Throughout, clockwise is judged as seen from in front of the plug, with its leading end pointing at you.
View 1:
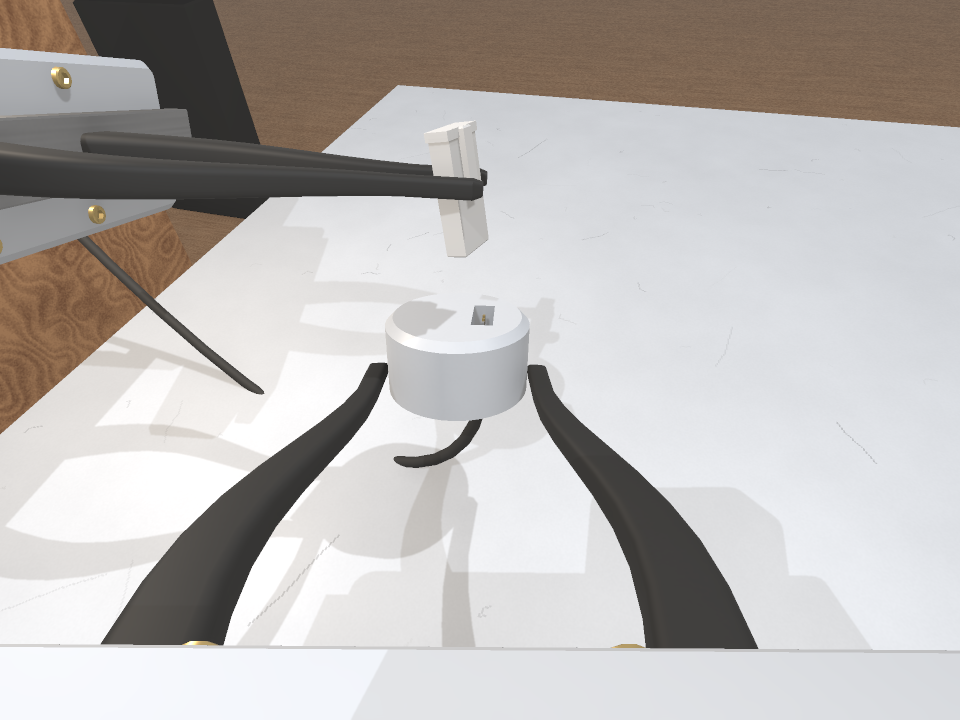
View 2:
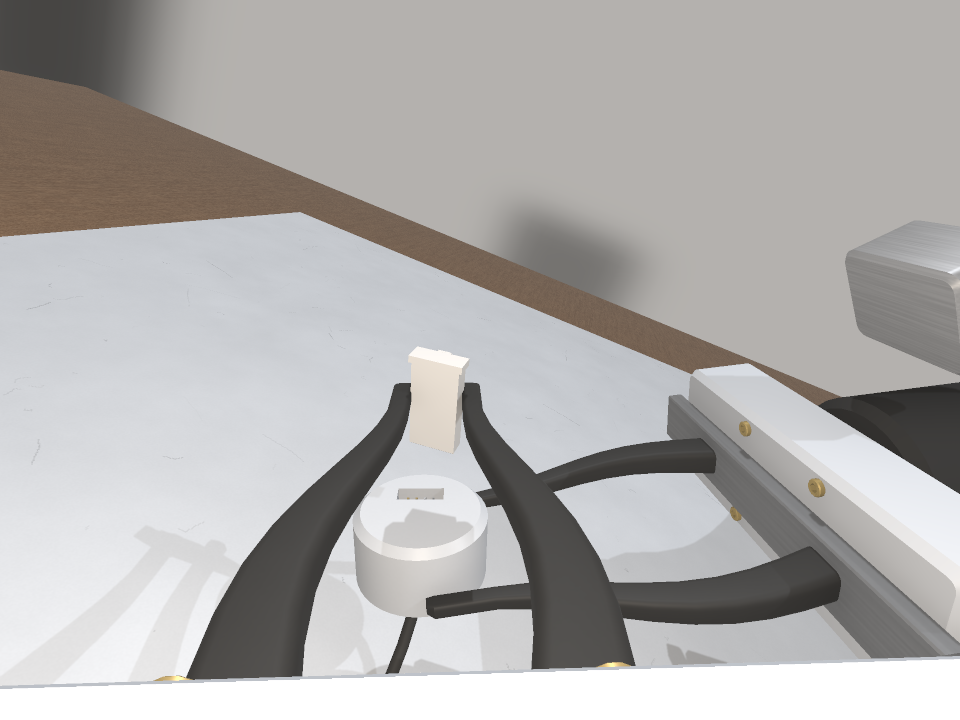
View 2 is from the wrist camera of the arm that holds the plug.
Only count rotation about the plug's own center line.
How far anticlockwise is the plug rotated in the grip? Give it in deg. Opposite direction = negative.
21.2
